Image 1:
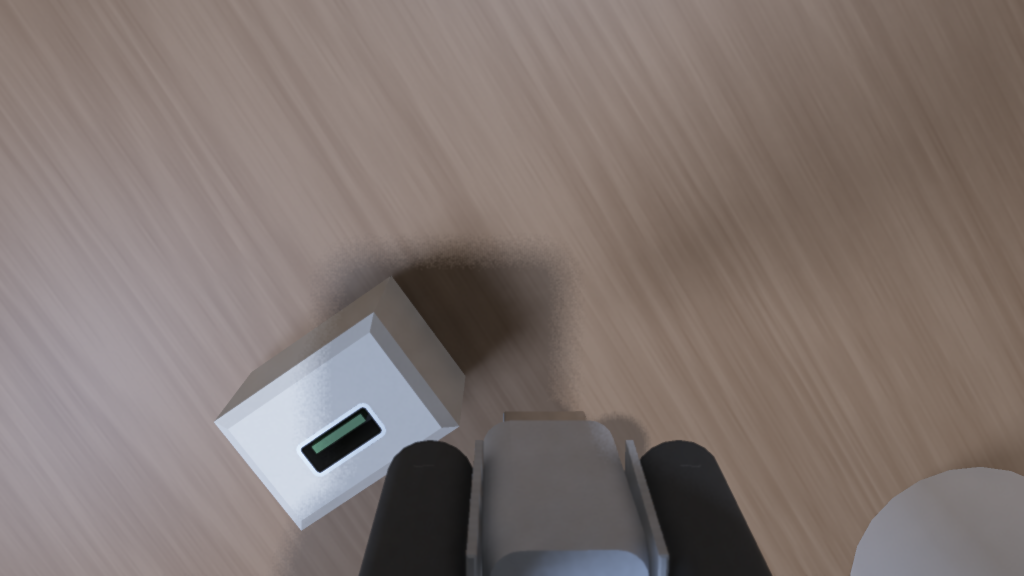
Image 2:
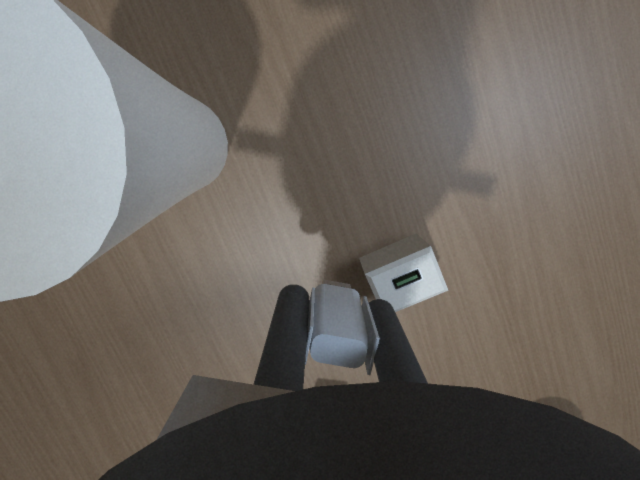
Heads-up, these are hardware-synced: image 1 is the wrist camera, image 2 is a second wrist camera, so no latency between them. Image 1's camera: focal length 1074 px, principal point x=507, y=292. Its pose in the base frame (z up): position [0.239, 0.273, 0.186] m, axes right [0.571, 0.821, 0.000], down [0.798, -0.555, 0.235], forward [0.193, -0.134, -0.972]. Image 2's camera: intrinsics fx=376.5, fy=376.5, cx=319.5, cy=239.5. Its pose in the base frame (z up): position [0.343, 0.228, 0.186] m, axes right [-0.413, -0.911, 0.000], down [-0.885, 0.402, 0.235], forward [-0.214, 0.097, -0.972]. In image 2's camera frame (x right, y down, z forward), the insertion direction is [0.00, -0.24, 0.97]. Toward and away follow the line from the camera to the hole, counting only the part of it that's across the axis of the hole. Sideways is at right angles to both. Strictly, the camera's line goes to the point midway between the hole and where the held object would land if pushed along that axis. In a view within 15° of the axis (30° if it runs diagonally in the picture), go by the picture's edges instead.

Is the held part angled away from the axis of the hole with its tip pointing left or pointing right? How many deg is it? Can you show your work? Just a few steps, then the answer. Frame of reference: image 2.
Tip at x=335, y=286
50 mm back along its center line: x=338, y=350
If it were straight, that would be at x=342, y=347
The difference has a component of 4.5 px left
At about 3.41 px/mm, that's 4.5 / 3.41 = 1.3 mm
Its rear end leans asin(1.3 / 50) = 1° that way, so its tip points right
Answer: right, 1 deg

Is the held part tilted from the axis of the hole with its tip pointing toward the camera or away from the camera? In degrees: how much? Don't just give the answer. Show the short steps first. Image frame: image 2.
Tip at x=335, y=286
50 mm back along its center line: x=338, y=350
If it were straight, that would be at x=342, y=347
The difference has a component of 1.4 px away from the camera
At about 3.13 px/mm, that's 1.4 / 3.13 = 0.4 mm
Its rear end leans asin(0.4 / 50) = 0° that way
Answer: 0 deg

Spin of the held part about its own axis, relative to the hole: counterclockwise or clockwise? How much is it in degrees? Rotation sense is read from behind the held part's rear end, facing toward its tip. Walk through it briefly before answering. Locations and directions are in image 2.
Across its tip, its midline runs from x=321, y=283 to x=349, y=289
Matched to the hole, that would run from x=322, y=291 to x=348, y=281
So it's rolled about 35° clockwise
Answer: clockwise, 35 deg

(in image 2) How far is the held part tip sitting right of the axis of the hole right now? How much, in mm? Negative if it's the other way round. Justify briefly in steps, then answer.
Tip at x=335, y=286, hole at x=406, y=279
Gap along the axis ≈ 8.9 mm
Pushed straight in, it lands at x=334, y=279
Its miss has a component of 67.2 px left
Scale that way ≈ 2.27 px/mm
Offset = 67.2 / 2.27 = 29.6 mm
Answer: -29.6

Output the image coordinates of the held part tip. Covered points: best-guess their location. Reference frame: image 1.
x=543, y=425

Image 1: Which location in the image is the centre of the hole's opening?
x=341, y=440

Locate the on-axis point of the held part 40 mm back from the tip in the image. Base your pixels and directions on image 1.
x=562, y=546

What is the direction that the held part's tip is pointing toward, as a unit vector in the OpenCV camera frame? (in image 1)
[-0.02, -0.21, 0.98]

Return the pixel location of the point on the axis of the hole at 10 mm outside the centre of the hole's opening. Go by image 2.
x=412, y=287

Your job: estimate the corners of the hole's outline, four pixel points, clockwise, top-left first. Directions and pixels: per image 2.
x=391, y=279, x=418, y=268, x=422, y=278, x=395, y=289

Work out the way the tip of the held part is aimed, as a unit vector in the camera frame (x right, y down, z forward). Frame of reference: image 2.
[0.02, -0.25, 0.97]

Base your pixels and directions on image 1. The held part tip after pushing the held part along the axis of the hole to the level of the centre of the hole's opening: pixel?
x=542, y=405
